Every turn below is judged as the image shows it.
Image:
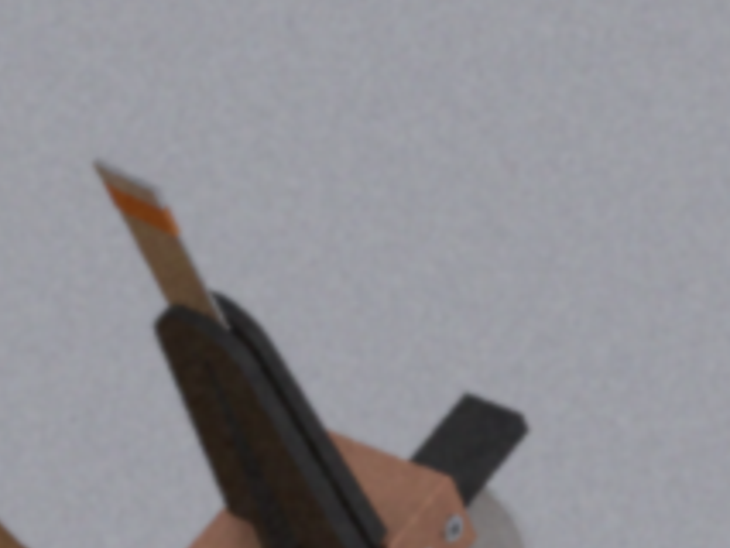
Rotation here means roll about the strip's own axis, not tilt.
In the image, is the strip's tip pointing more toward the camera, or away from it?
Toward
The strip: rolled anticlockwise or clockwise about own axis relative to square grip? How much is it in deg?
Clockwise, 4 degrees
